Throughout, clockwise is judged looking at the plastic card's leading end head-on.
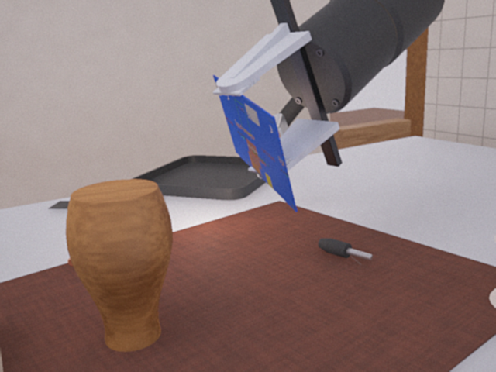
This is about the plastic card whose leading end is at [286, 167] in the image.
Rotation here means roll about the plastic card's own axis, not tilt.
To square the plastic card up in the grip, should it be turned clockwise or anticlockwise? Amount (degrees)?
7° anticlockwise
